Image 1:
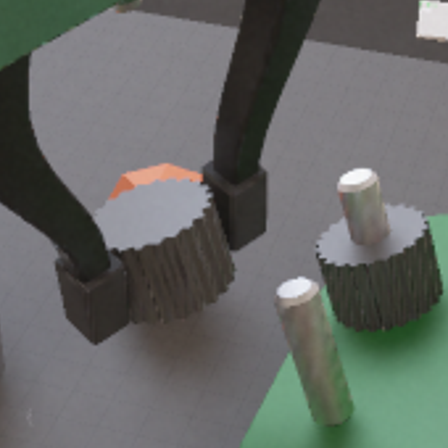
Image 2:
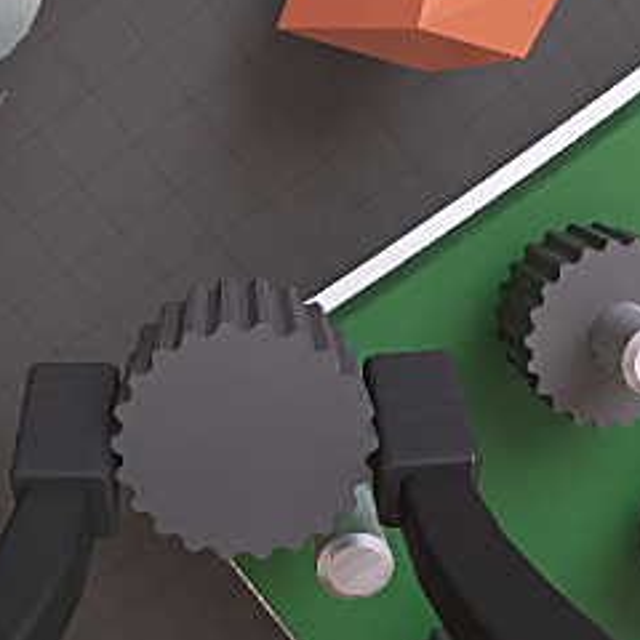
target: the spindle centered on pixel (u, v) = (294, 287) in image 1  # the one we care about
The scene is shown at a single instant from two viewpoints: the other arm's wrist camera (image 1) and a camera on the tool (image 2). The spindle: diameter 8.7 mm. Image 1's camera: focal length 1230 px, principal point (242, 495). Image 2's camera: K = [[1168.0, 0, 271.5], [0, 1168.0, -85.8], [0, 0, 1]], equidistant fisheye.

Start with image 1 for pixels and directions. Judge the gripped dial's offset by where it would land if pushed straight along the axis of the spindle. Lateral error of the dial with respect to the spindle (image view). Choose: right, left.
Left
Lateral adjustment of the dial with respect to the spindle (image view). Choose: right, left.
Right
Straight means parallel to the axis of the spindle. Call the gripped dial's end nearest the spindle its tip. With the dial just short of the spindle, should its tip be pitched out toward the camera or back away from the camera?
Out toward the camera
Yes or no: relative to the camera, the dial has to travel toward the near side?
Yes
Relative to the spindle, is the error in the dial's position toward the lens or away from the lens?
Away from the lens
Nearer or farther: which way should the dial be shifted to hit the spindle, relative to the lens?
Nearer
